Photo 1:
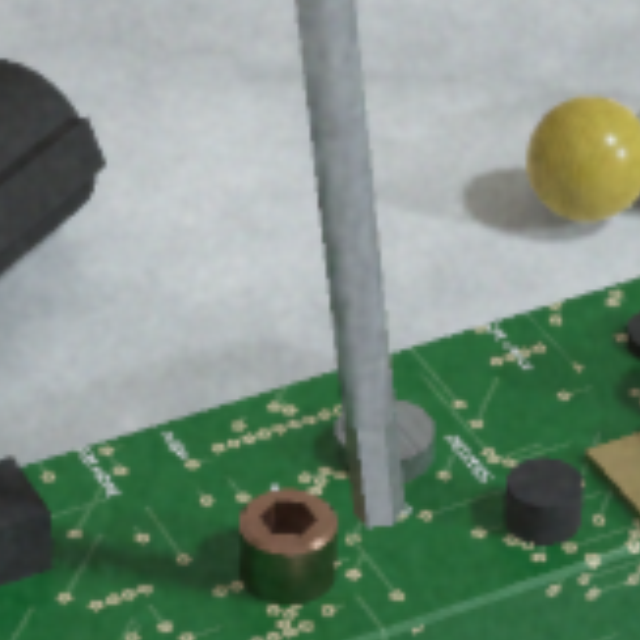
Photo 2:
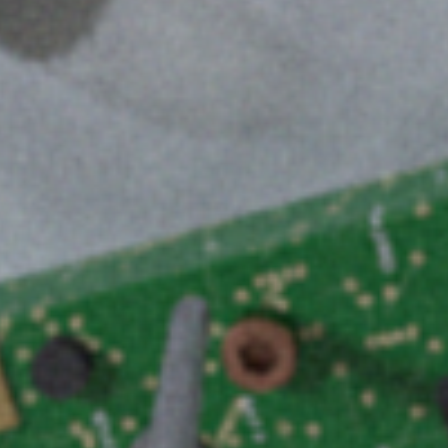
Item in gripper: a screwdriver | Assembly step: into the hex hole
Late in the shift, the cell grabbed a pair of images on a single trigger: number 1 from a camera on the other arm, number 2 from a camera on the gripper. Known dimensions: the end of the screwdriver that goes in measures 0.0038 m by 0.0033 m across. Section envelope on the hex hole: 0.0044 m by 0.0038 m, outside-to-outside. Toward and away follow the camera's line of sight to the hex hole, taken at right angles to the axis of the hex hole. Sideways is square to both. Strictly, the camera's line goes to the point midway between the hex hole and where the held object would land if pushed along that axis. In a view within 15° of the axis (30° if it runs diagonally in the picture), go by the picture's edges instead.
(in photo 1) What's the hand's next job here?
Tilt the screwdriver's tail end 6° right and 4° away from the camera, pivoting on its tip. Turn it 5° clockwise, as seen from its tail end. Move the screwdriver 7 mm left and 4 mm away from the camera. Then guide it straight in.
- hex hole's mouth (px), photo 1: [288, 517]
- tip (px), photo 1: [379, 512]
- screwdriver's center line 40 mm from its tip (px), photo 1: [332, 69]
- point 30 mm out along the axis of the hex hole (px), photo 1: [292, 187]
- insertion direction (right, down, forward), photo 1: [0.01, 0.74, 0.67]
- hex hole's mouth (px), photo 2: [258, 357]
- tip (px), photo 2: [192, 313]
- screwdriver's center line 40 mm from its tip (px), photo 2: [174, 429]
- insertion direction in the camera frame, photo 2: [0.12, -0.25, 0.96]
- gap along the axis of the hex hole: 5 mm
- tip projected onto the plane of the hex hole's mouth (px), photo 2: [199, 300]
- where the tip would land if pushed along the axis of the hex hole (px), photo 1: [378, 559]
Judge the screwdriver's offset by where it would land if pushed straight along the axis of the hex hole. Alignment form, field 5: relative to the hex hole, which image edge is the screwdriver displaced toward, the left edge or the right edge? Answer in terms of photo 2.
Left edge
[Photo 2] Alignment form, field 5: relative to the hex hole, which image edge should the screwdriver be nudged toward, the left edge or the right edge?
Right edge
